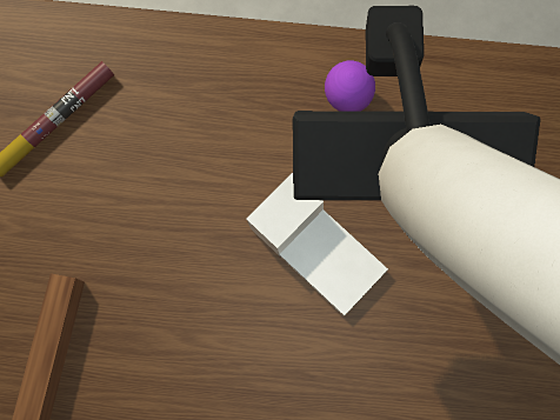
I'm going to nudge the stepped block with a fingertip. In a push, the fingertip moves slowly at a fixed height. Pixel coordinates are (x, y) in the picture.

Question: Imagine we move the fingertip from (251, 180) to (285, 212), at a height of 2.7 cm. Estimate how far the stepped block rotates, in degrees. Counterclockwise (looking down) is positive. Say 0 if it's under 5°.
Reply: 0
